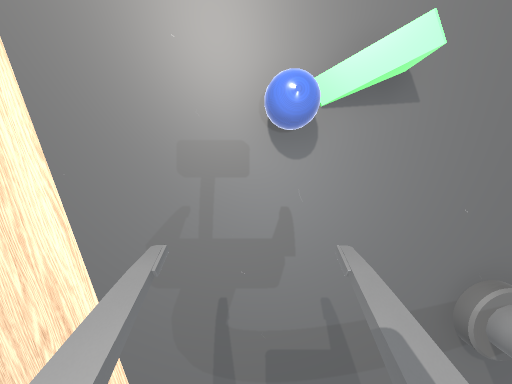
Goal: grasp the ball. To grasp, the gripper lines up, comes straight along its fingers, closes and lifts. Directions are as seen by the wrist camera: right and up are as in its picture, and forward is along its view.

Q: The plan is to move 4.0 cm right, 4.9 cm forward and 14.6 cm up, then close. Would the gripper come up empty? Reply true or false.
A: true

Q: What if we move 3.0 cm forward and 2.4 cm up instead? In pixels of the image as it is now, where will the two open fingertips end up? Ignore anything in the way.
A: [186, 203] and [318, 204]

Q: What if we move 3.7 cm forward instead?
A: [189, 234] and [316, 234]

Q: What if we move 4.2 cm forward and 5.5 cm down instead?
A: [191, 299] and [314, 299]

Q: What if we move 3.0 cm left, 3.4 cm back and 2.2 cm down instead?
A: [60, 325] and [298, 323]

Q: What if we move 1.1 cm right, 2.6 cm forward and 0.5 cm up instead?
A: [200, 230] and [335, 231]

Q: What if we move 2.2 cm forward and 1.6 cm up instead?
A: [182, 216] and [322, 217]

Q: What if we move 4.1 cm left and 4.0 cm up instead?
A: [99, 180] and [267, 182]

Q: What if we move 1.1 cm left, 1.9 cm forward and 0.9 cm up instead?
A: [164, 227] and [307, 227]
